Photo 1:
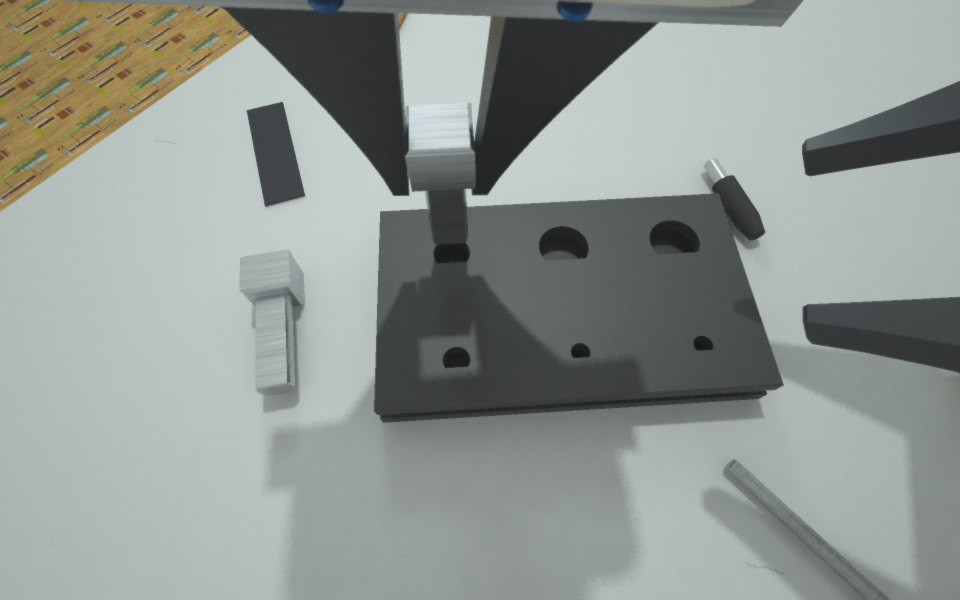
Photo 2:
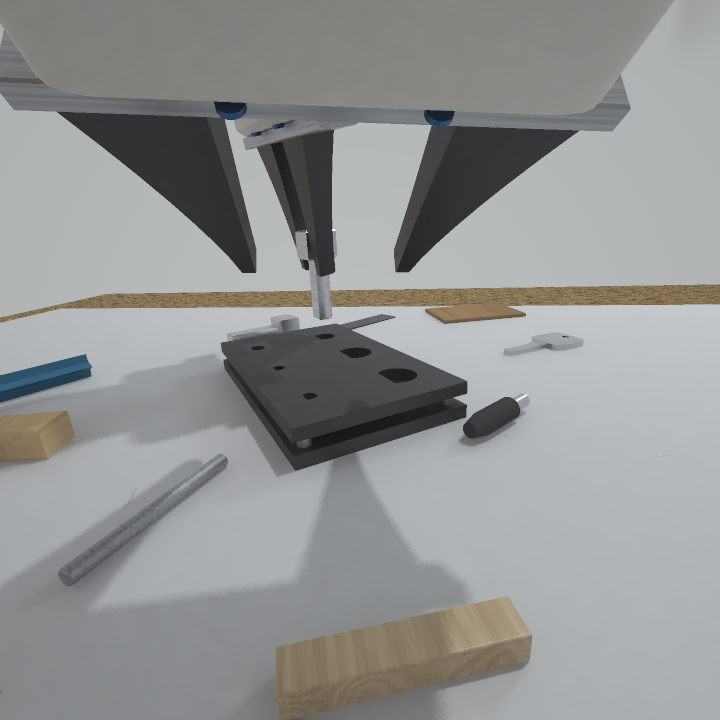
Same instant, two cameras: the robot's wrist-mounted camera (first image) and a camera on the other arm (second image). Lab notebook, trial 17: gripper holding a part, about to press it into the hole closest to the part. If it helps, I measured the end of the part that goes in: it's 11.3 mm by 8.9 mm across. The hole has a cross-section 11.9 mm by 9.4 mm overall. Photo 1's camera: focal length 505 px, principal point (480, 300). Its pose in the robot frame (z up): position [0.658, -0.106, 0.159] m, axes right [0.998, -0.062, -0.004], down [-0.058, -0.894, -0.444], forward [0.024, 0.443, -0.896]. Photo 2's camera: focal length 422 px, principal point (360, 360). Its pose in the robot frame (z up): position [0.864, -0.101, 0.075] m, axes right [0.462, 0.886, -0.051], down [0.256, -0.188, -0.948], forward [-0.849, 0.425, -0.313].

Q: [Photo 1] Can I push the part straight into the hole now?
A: Yes. It's lined up and straight, so push it straight in.
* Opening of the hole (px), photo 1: (451, 253)
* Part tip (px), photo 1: (450, 235)
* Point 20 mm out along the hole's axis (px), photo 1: (448, 217)
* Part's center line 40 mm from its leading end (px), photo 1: (440, 143)
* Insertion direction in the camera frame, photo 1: [0.00, 0.44, 0.90]
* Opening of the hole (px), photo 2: (323, 336)
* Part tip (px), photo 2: (322, 317)
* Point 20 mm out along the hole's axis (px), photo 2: (320, 300)
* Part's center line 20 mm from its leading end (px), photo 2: (319, 280)
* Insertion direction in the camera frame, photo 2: [0.05, 0.95, 0.31]
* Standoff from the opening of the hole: 11 mm
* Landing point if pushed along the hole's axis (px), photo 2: (323, 336)
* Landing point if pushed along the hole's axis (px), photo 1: (451, 253)
